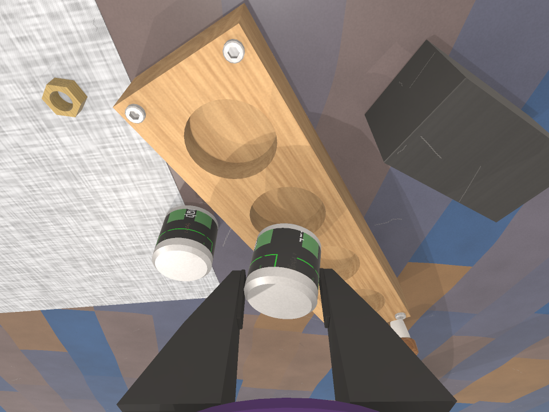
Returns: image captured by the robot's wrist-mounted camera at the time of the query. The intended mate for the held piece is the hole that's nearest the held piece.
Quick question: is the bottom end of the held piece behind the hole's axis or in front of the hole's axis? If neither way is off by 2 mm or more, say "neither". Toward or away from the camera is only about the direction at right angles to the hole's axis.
behind
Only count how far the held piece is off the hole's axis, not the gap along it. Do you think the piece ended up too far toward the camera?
No
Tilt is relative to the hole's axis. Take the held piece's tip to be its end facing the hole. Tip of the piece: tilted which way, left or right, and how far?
9° to the right
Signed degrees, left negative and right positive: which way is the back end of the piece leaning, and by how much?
-9°
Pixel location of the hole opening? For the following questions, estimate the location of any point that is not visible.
x=287, y=215
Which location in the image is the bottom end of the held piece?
x=289, y=242
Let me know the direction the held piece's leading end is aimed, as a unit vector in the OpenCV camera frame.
[0.16, -0.68, 0.71]
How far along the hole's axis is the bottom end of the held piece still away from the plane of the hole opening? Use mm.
7 mm
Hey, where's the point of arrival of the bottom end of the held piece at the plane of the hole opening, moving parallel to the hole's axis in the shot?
x=288, y=232
